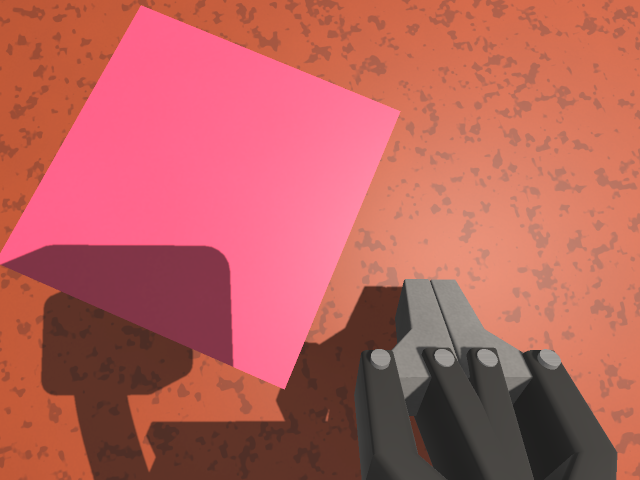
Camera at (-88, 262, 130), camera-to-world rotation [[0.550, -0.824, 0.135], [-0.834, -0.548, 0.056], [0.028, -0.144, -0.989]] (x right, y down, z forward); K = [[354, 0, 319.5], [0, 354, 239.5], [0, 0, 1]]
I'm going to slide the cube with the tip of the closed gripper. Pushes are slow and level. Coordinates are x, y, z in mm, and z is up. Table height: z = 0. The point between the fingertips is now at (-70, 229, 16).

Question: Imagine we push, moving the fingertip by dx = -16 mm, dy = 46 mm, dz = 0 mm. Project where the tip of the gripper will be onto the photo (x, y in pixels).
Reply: (276, 262)

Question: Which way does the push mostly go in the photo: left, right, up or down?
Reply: left

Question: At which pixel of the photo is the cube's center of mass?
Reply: (237, 215)

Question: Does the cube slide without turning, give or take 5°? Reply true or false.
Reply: false

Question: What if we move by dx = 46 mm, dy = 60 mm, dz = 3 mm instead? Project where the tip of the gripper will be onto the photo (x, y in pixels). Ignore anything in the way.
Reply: (345, 86)

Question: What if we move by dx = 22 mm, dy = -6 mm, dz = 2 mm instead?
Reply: (474, 253)

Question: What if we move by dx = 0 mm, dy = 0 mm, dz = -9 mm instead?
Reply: (415, 299)

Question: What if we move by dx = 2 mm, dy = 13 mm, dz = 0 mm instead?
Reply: (392, 272)

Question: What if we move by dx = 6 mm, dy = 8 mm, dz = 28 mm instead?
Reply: (442, 264)

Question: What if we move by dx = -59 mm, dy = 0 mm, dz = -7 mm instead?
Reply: (321, 457)
